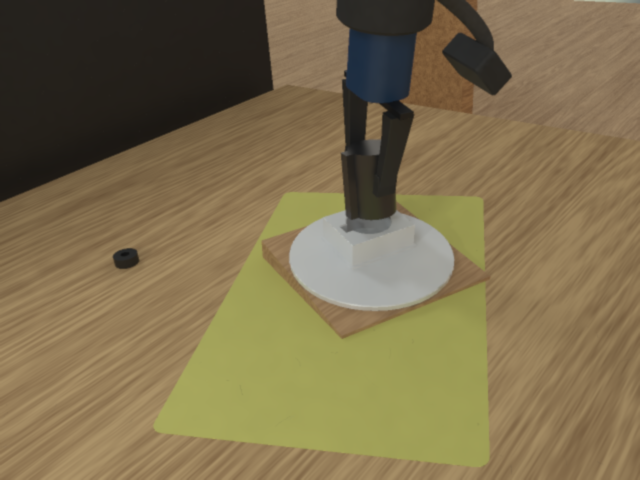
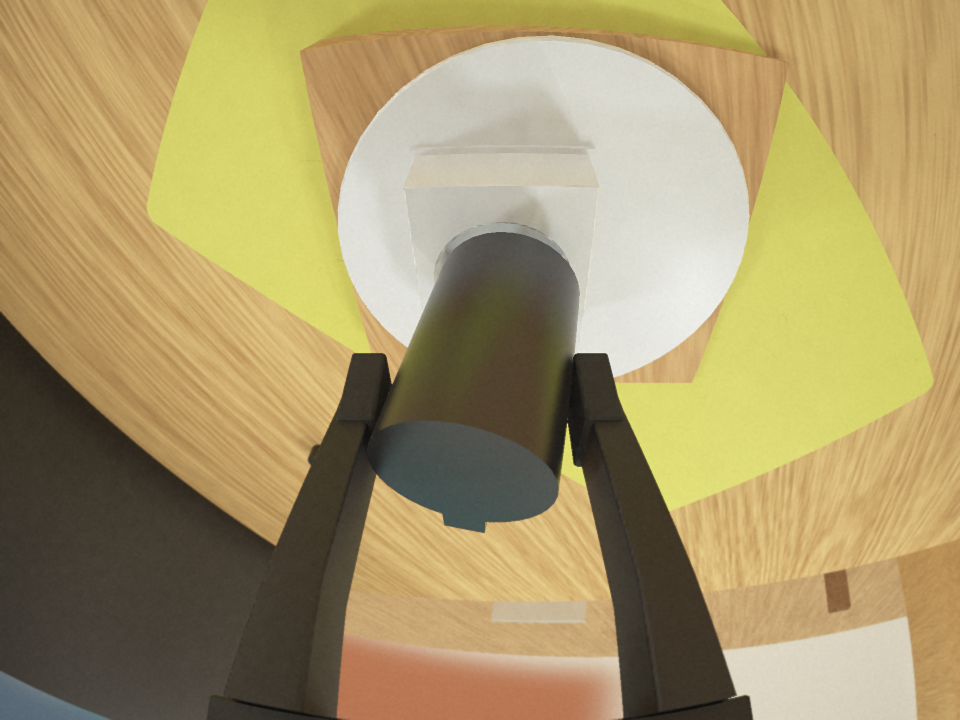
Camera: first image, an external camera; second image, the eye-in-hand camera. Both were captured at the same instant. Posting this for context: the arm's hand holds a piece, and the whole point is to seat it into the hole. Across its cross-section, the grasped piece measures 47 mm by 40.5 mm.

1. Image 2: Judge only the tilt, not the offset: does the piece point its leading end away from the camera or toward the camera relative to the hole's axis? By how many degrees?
0°
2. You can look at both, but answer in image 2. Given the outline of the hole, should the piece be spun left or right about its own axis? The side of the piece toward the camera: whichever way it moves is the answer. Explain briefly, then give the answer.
Across its leading end, its midline runs from (441, 283) to (578, 301)
Matched to the hole, that would run from (441, 285) to (579, 299)
So it's rolled about 2° right
Answer: left
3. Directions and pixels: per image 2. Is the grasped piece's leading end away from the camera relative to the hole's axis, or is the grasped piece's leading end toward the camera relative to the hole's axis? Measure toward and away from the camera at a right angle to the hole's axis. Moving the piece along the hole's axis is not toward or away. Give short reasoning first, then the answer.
Image 2: leading end at (508, 292), hole at (502, 281)
Image 1: leading end at (374, 210), hole at (368, 220)
Let g be the gap along the axis, d the offset away from image 2's camera, and s the offset to the right in image 2
s ≈ 2.0 mm
In image 2 it looks 3.0 mm out along the axis: 0.61 g + 0.79 d - 0.01 s = 3.0
In image 1 it looks 9.7 mm out along the axis: 0.84 g - 0.29 d - 0.47 s = 9.7
Solving: g = 11.0 mm, d = -4.7 mm
Answer: toward
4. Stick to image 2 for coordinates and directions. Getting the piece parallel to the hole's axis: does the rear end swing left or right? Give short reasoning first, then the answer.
Leading end at (508, 292)
50 mm back along its center line: (471, 436)
If it were straight, that would be at (506, 439)
The difference has a component of 34.7 px left
At about 4.61 px/mm, that's 34.7 / 4.61 = 7.5 mm
Its rear end leans asin(7.5 / 50) = 9° that way, so its leading end points right
Answer: right
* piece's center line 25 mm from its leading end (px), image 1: (372, 185)
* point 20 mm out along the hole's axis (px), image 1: (369, 202)
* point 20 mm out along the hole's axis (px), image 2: (501, 325)
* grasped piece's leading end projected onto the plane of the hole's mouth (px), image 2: (509, 269)
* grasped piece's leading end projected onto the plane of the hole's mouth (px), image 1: (373, 220)
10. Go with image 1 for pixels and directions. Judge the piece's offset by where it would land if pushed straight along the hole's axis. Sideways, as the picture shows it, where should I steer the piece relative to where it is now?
Further left
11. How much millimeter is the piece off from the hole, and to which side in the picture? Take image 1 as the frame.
5.0 mm to the right
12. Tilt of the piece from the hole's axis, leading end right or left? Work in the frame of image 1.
right
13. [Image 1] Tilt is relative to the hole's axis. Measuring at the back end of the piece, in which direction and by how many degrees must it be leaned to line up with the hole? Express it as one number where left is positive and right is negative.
-5°
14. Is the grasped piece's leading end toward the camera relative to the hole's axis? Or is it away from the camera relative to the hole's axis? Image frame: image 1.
away
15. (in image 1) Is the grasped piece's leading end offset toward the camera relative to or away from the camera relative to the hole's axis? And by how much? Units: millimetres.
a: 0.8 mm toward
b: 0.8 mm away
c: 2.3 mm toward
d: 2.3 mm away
b
